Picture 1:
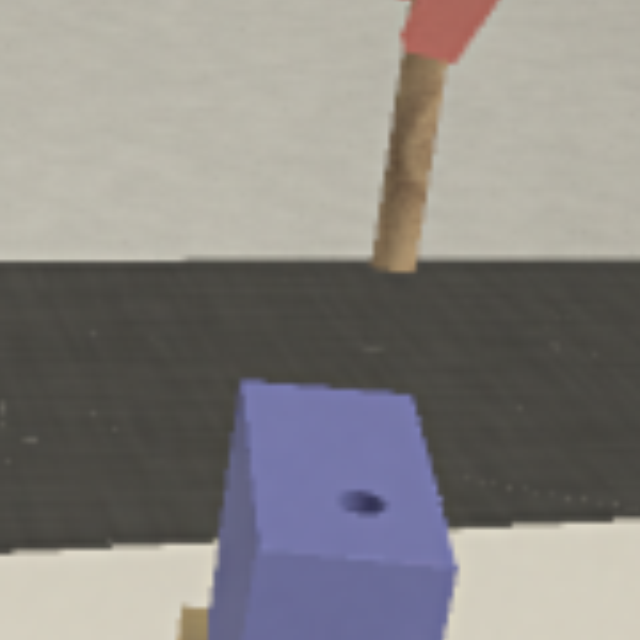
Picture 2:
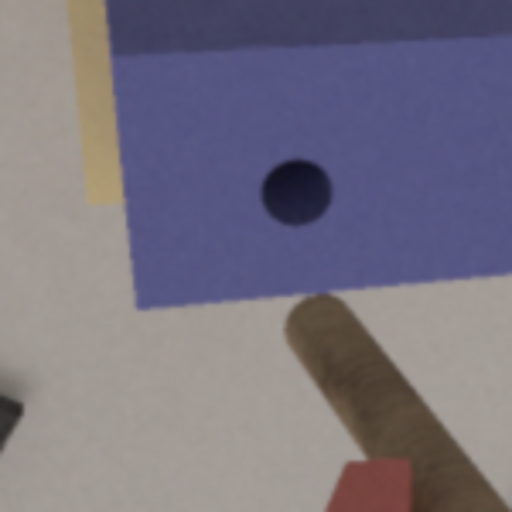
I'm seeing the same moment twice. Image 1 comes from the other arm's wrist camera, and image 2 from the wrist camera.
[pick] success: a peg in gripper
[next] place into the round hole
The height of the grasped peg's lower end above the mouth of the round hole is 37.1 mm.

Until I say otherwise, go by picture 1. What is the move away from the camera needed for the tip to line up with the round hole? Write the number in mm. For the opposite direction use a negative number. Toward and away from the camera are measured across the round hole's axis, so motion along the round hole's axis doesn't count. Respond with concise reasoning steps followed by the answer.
Picture 1: tip at [393, 266], round hole at [361, 502]
Picture 2: tip at [318, 326], round hole at [297, 192]
Let g be the gap along the axis, d the offset away from picture 1's camera, and s the offset to the right in picture 1
s ≈ -1.1 mm
In picture 1 it looks 31.9 mm out along the axis: 0.9 g + 0.45 d = 31.9
In picture 2 it looks -2.2 mm across the axis (right is positive): 0.9 d - 0.43 s = -2.2
Solving: g = 36.9 mm, d = -3.0 mm
Answer: +3.0
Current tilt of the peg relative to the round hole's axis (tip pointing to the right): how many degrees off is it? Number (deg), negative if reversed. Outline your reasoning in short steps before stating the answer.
Tip at [393, 266]
20 mm back along its center line: [415, 117]
If it were straight, that would be at [417, 122]
The difference has a component of 2.8 px to the left
At about 8.0 px/mm, that's 2.8 / 8.0 = 0.4 mm
Its rear end leans asin(0.4 / 20) = 1° that way, so its tip points to the right
Answer: +1
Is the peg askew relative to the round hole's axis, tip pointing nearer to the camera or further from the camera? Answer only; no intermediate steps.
Nearer
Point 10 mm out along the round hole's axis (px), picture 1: [371, 440]
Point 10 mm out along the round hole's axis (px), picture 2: [310, 226]
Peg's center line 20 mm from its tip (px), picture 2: [397, 432]
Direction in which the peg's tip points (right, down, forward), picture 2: [-0.45, -0.36, 0.82]
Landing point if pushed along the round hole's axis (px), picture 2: [268, 180]
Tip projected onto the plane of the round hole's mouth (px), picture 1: [351, 510]
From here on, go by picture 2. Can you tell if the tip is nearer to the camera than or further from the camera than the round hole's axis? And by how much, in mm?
2.2 mm nearer
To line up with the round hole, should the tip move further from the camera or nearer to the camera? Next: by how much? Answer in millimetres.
2.2 mm further
